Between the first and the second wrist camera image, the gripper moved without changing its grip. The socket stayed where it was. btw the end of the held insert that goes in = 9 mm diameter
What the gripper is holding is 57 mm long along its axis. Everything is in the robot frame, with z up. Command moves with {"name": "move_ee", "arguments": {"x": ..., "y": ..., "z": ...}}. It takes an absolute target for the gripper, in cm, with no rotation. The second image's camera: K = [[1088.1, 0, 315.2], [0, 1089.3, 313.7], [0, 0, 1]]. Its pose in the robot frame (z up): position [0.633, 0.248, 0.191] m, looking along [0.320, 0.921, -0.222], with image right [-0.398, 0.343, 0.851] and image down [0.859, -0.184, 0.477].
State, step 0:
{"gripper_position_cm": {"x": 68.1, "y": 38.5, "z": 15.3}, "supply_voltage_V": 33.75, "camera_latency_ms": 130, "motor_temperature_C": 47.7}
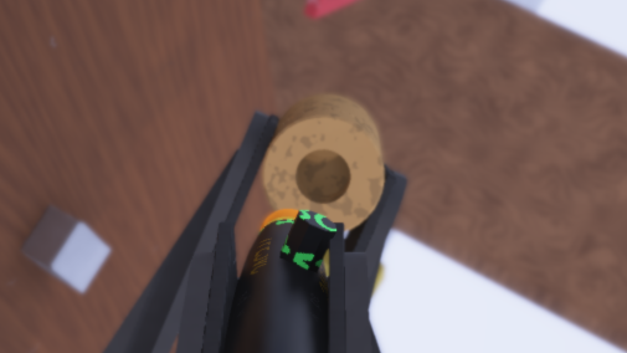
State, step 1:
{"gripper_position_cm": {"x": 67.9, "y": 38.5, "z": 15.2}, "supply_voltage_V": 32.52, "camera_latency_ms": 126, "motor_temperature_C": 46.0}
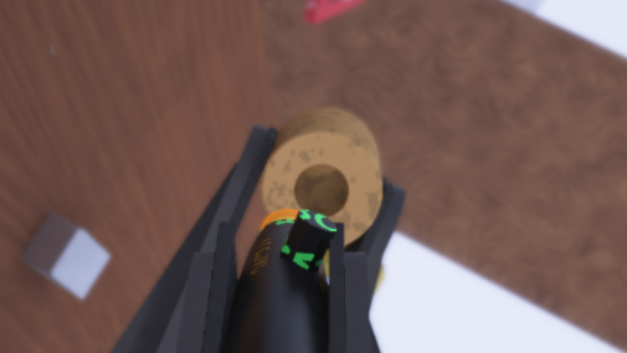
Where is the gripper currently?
{"x": 67.9, "y": 38.5, "z": 15.2}
